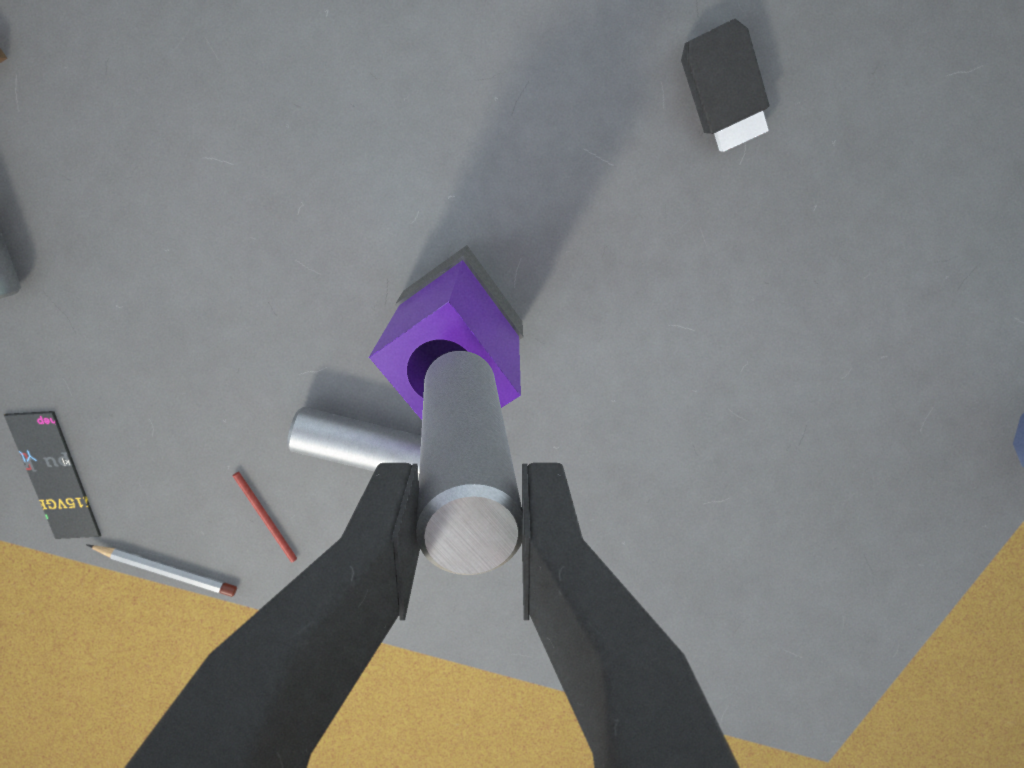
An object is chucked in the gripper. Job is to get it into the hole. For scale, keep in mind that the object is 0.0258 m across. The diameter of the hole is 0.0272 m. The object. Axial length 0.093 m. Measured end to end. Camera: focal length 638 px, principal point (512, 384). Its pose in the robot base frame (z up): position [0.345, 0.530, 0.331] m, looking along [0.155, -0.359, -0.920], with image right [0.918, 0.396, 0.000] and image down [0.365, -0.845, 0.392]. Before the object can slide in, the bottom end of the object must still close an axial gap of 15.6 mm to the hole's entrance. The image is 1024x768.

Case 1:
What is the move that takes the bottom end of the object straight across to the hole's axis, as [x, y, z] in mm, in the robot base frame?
[-6.7, -5.6, 0.0]
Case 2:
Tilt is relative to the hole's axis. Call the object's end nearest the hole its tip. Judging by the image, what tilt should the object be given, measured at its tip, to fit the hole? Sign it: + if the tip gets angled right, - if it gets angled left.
6°
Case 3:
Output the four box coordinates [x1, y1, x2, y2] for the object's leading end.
[429, 354, 489, 408]
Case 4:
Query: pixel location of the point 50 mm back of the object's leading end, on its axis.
(464, 447)
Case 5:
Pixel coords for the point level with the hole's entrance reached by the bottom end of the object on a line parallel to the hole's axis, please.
(462, 366)
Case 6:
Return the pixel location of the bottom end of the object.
(459, 381)
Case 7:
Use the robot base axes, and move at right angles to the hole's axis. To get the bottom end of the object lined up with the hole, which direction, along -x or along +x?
-x
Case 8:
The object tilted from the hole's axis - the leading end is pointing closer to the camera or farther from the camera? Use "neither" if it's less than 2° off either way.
neither
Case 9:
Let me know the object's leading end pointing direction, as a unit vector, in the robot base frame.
[-0.10, -0.04, -0.99]
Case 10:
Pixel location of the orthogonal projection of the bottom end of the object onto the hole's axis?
(437, 388)
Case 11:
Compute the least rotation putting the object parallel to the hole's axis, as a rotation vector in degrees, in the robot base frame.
[2, -6, 0]
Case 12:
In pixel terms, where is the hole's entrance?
(441, 372)
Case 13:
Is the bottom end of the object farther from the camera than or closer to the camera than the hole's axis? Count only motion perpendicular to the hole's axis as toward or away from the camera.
Closer
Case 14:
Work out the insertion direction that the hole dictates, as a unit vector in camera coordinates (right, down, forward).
[0.00, -0.39, 0.92]
